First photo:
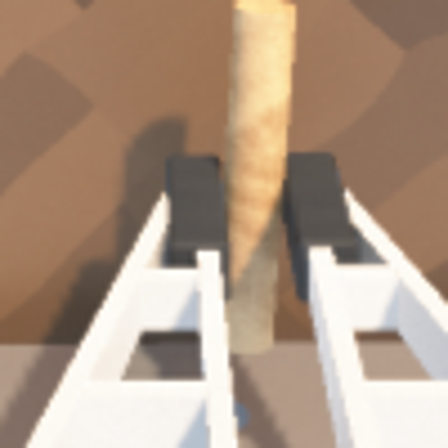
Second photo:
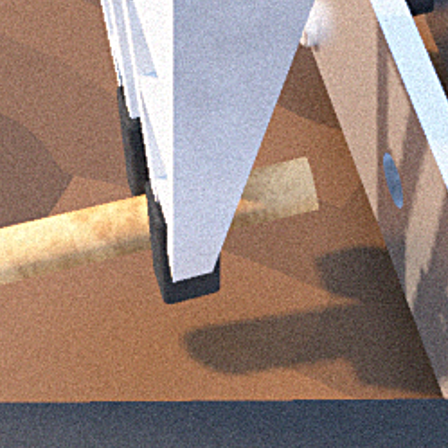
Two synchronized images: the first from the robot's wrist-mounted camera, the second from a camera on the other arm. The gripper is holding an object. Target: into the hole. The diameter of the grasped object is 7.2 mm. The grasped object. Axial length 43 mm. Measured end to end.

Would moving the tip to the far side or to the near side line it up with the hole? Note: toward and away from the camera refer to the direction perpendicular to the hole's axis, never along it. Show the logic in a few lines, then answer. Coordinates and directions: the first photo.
The first photo: tip at (243, 340), hole at (219, 415)
The second photo: tip at (312, 183), hole at (393, 180)
Let g be the gap along the axis, d the offset away from the first photo's camera, and s the offset to the right in the first photo
s ≈ 3.0 mm
In the first photo it looks 9.0 mm out along the axis: 0.82 g + 0.58 d - 0.01 s = 9.0
In the second photo it looks 10.6 mm out along the axis: 0.97 g + 0.22 d + 0.09 s = 10.6
Solving: g = 10.5 mm, d = 0.8 mm
Answer: Near side
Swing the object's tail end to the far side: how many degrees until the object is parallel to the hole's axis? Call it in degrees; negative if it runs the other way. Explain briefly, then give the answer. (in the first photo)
Tip at (243, 340)
30 mm back along its center line: (258, 113)
If it were straight, that would be at (241, 121)
The difference has a component of 9.7 px to the far side
At about 3.36 px/mm, that's 9.7 / 3.36 = 2.9 mm
Its tail end leans asin(2.9 / 30) = 6° that way, so its tip points to the near side
Answer: -6
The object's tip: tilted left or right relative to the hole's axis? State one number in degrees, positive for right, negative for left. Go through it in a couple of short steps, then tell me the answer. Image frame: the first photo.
Tip at (243, 340)
30 mm back along its center line: (258, 113)
If it were straight, that would be at (241, 121)
The difference has a component of 16.9 px right
At about 8.44 px/mm, that's 16.9 / 8.44 = 2.0 mm
Its tail end leans asin(2.0 / 30) = 4° that way, so its tip points left
Answer: -4
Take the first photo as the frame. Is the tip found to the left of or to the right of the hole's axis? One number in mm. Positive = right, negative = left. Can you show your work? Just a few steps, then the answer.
Tip at (243, 340), hole at (219, 415)
Gap along the axis ≈ 10.3 mm
Pushed straight in, it lands at (243, 411)
Its miss has a component of 24.0 px right
Scale that way ≈ 7.9 px/mm
Offset = 24.0 / 7.9 = 3.0 mm
Answer: 3.0
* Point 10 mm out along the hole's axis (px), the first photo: (218, 347)
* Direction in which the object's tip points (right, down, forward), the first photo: [-0.03, 0.97, 0.24]
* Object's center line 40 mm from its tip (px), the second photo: (17, 252)
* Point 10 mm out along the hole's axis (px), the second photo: (321, 198)
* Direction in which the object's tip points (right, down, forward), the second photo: [0.97, -0.23, 0.06]
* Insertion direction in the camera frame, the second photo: [0.95, -0.25, 0.17]
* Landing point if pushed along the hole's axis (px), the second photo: (384, 164)
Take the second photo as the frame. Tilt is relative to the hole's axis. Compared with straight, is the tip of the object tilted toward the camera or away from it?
The tip is tilted 7° toward the camera.
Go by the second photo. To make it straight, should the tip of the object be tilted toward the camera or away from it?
The tip should be tilted 7° away from the camera.
